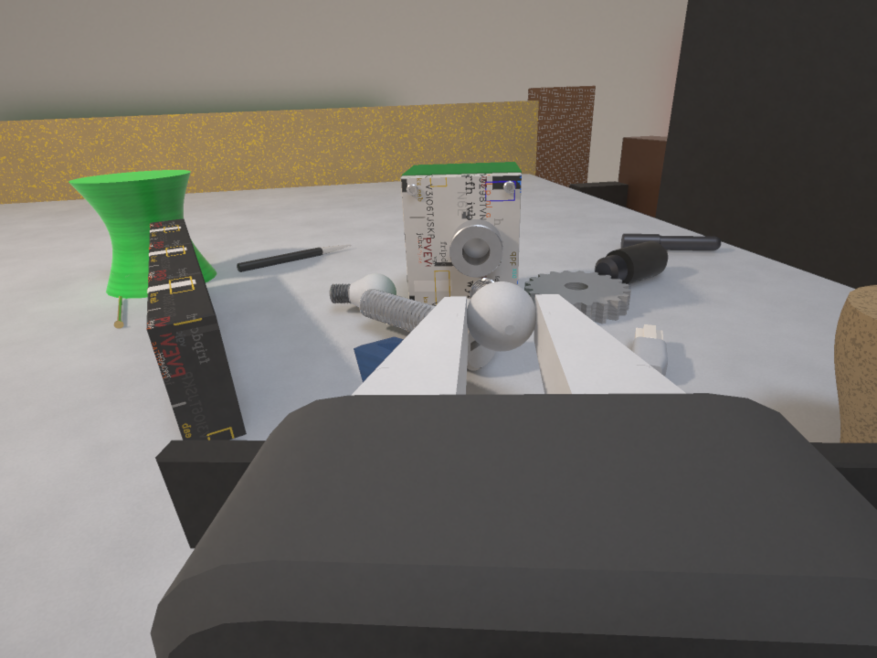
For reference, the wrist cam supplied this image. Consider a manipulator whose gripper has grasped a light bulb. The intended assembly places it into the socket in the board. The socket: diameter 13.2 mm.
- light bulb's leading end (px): (484, 292)
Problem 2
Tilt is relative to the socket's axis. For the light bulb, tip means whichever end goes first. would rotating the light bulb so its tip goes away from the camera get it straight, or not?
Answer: no
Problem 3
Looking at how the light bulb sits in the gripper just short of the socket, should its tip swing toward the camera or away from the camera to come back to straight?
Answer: Its tip should swing 2° toward the camera.
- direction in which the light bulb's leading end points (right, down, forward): [-0.13, -0.38, 0.92]
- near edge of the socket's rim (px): (476, 238)
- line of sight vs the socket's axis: 16°
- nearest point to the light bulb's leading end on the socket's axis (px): (474, 282)
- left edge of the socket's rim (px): (462, 251)
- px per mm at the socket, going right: 2.1
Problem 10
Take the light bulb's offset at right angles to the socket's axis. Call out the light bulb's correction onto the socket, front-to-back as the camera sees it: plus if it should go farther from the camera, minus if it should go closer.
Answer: -3.8 mm
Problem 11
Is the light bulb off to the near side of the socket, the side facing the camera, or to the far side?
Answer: far
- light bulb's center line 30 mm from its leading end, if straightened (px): (484, 323)
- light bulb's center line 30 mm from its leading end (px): (503, 320)
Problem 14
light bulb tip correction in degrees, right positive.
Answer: 12
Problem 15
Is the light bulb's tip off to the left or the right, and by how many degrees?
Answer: The left, 12°
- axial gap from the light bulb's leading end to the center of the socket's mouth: 43.8 mm
